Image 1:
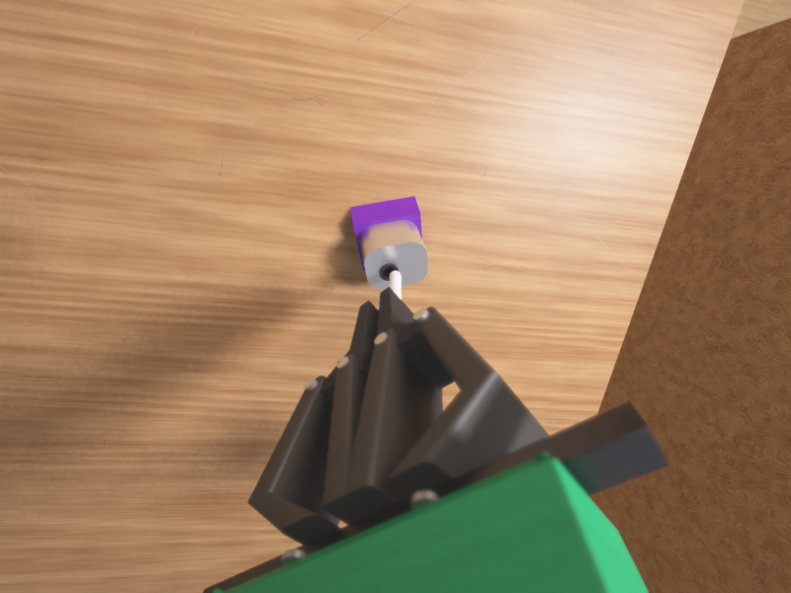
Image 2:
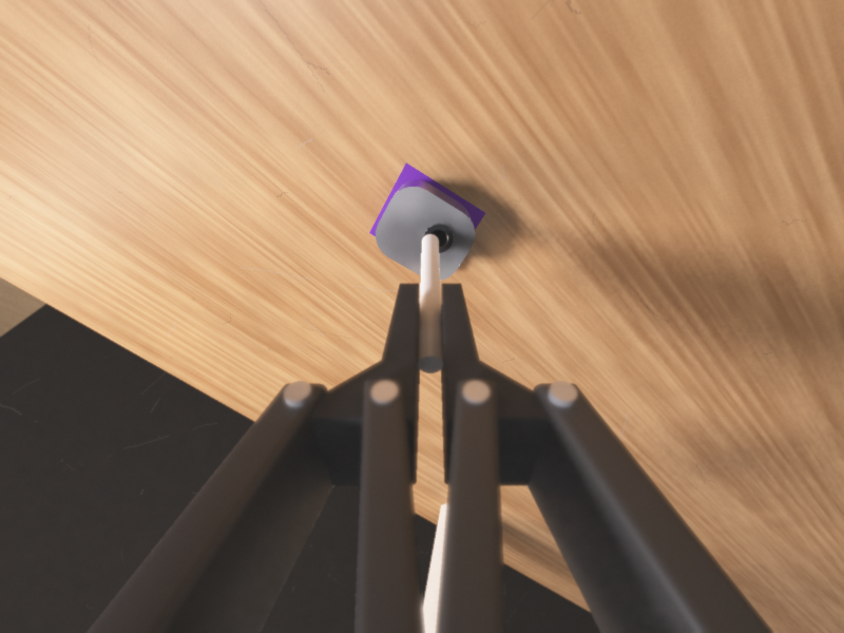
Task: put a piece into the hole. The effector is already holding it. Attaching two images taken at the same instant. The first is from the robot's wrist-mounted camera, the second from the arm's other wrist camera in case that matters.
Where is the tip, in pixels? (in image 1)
(395, 275)
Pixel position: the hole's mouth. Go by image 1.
(389, 273)
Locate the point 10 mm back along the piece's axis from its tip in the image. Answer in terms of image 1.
(395, 285)
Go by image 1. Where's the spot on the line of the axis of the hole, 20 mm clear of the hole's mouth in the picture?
(395, 297)
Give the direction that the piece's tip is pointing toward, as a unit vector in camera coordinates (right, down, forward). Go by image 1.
[-0.02, -0.51, 0.86]
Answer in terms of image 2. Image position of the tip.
(430, 241)
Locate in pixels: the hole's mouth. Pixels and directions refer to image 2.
(438, 238)
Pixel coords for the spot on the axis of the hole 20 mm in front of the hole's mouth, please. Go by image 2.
(439, 254)
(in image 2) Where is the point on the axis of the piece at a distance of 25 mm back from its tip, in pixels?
(430, 281)
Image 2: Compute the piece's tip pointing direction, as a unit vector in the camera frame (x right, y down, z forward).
[0.00, -0.63, 0.77]
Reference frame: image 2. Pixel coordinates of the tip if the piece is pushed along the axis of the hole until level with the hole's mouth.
(430, 238)
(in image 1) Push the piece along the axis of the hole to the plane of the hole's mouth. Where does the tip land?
(393, 270)
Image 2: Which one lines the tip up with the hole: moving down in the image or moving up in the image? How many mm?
0.1 mm down
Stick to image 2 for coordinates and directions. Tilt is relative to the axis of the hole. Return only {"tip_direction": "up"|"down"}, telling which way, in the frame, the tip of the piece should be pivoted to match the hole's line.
{"tip_direction": "down"}
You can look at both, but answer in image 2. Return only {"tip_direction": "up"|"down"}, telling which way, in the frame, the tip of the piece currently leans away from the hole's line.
{"tip_direction": "up"}
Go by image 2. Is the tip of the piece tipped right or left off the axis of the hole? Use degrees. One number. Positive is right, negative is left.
-1
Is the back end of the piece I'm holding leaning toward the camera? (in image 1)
Yes.
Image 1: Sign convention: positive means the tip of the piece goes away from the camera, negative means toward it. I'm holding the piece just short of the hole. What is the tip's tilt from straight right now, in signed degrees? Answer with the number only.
12
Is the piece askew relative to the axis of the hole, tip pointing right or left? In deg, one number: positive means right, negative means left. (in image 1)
+7
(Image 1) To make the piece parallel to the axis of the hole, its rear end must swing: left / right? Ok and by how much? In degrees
7° right
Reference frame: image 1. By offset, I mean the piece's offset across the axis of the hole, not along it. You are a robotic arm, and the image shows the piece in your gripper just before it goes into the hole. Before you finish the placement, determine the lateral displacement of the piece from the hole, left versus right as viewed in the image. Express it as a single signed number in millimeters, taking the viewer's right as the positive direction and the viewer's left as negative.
+2.7 mm
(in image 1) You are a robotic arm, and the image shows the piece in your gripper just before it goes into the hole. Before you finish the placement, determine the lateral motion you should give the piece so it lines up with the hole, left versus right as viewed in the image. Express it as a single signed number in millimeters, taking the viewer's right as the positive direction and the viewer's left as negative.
-2.7 mm
